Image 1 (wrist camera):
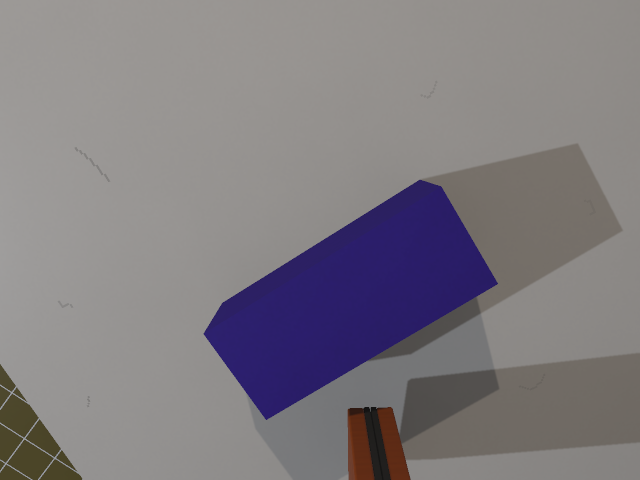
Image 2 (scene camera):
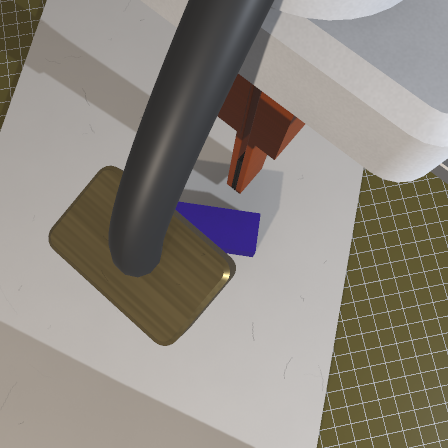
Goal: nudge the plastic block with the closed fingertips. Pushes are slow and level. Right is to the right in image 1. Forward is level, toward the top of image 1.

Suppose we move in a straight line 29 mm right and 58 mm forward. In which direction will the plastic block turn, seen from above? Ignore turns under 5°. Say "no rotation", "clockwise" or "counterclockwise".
counterclockwise

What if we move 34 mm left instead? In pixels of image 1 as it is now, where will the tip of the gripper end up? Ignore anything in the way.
(220, 446)

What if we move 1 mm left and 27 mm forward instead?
(366, 333)
